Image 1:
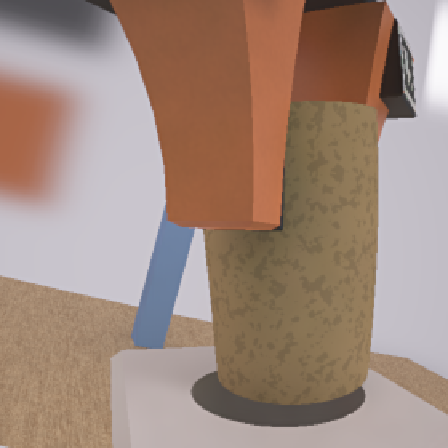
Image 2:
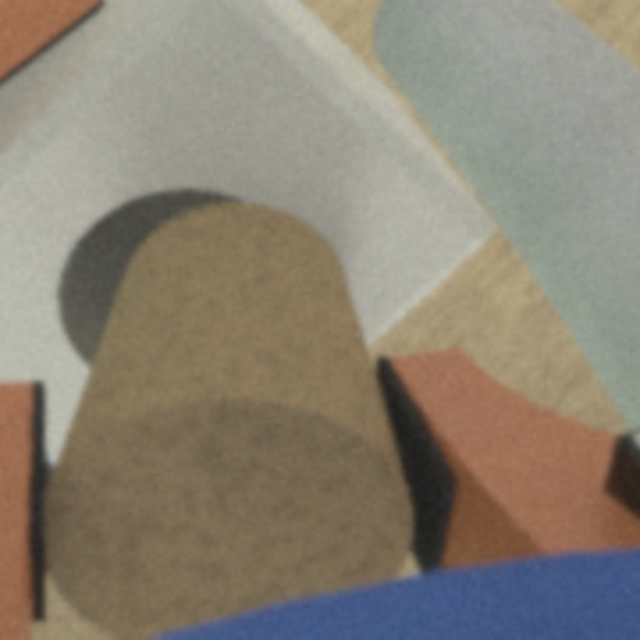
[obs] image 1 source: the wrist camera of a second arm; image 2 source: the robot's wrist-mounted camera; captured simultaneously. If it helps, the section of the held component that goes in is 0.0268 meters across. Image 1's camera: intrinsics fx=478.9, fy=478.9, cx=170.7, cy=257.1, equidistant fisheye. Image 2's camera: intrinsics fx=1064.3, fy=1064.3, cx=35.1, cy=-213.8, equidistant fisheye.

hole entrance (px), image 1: (278, 389)
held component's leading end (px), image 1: (292, 370)
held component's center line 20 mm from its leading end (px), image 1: (291, 250)
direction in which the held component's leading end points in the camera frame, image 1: [0.07, 0.98, 0.16]
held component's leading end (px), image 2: (234, 304)
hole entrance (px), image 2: (181, 300)
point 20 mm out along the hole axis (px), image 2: (188, 397)
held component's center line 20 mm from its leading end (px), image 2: (230, 402)
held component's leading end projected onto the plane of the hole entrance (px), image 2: (232, 298)
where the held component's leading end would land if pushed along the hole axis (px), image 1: (292, 379)

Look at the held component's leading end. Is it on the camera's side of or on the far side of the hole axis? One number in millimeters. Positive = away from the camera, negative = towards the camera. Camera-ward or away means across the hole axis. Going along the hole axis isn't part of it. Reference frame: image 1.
5.2

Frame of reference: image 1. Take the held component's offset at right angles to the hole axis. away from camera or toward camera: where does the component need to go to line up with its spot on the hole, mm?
toward camera, 5.2 mm

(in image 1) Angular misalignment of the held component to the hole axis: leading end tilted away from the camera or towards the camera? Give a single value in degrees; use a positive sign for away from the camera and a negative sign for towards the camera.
5

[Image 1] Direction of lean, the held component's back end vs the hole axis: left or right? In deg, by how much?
2° left

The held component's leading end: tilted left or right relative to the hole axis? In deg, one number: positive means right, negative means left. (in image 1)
2
